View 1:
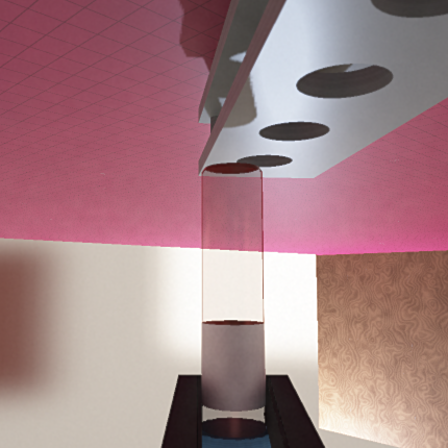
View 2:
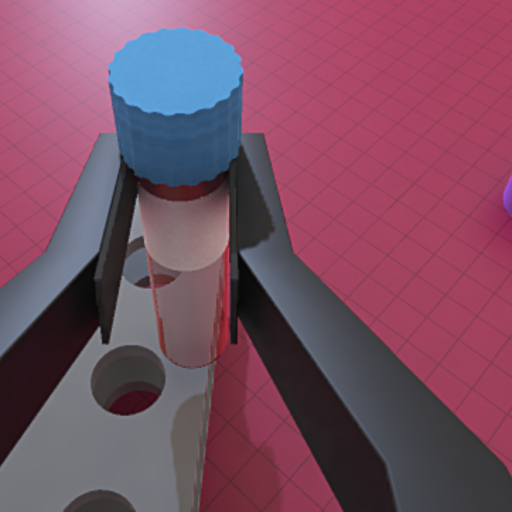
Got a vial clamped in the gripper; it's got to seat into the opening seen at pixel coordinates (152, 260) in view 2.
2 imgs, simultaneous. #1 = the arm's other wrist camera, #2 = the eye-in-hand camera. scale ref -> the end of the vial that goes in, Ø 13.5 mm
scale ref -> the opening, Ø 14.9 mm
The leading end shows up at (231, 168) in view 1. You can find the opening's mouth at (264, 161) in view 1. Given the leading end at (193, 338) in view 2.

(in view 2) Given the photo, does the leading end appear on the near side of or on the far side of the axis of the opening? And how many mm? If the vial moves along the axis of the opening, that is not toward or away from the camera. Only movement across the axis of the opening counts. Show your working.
View 2: leading end at (193, 338), opening at (152, 260)
View 1: leading end at (231, 168), opening at (264, 161)
Let g be the gap along the axis, d the offset away from view 2's camera, and s the offset to the right in view 2
s ≈ 6.8 mm
In view 2 it looks -16.2 mm out along the axis: 0.58 g + 0.82 d - 0.03 s = -16.2
In view 1 it looks 1.4 mm out along the axis: 0.98 g + 0.22 d = 1.4
Solving: g = 6.9 mm, d = -24.4 mm
Answer: near side, 24.4 mm
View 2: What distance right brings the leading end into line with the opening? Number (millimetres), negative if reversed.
-6.8
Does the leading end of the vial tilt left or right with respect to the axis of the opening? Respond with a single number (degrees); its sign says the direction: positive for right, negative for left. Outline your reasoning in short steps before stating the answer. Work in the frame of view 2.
Leading end at (193, 338)
50 mm back along its center line: (181, 166)
If it were straight, that would be at (181, 166)
The difference has a component of 0.0 px left
At about 7.0 px/mm, that's 0.0 / 7.0 = 0.0 mm
Its rear end leans asin(0.0 / 50) = 0° that way
Answer: 0
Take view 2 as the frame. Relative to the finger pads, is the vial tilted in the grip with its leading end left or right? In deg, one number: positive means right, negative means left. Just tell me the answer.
0
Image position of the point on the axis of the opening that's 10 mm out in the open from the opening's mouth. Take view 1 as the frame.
(264, 198)
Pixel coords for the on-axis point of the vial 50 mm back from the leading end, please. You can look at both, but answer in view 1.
(233, 401)
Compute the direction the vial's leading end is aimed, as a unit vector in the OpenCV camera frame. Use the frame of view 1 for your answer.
[0.00, -0.99, 0.11]
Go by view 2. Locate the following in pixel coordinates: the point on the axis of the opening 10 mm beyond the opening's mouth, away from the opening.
(148, 233)
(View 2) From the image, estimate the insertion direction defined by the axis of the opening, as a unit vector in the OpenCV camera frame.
[0.00, 0.68, 0.74]
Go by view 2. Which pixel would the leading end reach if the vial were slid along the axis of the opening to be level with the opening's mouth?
(194, 355)
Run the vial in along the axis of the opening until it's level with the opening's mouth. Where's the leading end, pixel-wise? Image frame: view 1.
(231, 138)
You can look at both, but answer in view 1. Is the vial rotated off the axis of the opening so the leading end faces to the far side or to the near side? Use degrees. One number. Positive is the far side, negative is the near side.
0
